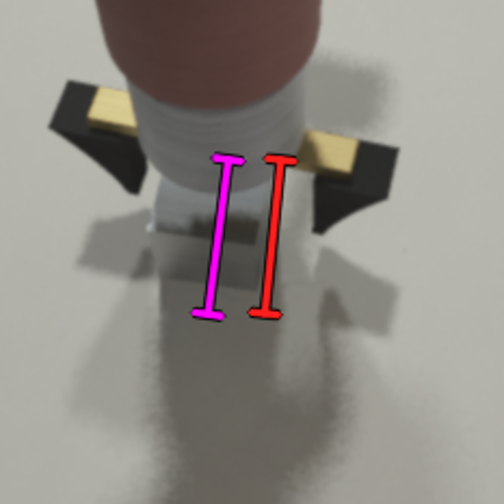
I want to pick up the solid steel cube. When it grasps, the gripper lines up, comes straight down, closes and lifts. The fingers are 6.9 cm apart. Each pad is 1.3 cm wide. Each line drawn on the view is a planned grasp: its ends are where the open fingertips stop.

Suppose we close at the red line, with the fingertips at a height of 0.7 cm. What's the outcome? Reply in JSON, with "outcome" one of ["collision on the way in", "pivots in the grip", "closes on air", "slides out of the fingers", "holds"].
{"outcome": "holds"}
